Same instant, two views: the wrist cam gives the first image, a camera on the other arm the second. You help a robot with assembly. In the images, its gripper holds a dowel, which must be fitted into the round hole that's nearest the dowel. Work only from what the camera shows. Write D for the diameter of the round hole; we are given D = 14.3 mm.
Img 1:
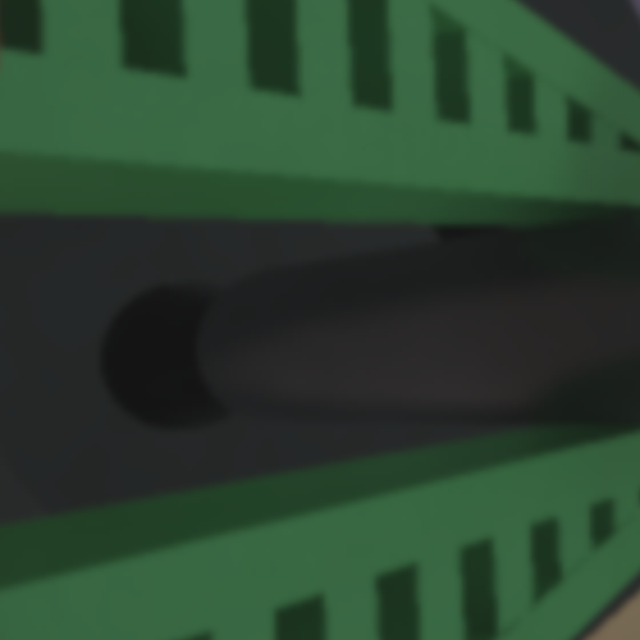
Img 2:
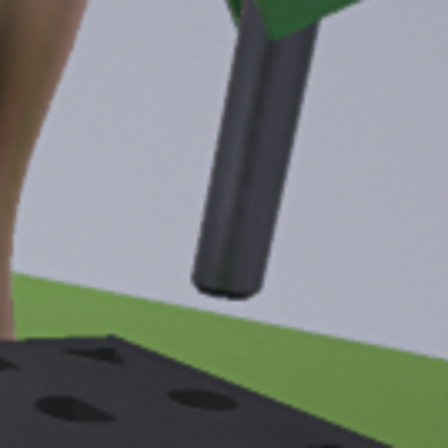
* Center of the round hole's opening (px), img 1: (186, 355)
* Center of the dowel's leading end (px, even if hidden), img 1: (275, 345)
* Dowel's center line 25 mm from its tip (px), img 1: (403, 335)
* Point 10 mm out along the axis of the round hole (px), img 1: (226, 352)
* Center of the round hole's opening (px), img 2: (202, 399)
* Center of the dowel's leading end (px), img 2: (223, 295)
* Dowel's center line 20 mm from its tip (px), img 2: (245, 189)
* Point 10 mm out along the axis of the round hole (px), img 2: (212, 351)
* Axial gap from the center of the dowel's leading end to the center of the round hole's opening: 21.2 mm
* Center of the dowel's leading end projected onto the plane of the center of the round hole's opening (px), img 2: (202, 399)
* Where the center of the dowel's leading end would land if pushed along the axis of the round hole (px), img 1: (187, 352)
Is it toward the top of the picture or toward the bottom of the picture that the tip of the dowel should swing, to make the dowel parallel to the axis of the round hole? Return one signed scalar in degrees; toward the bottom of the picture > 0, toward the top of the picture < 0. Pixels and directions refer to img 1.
0
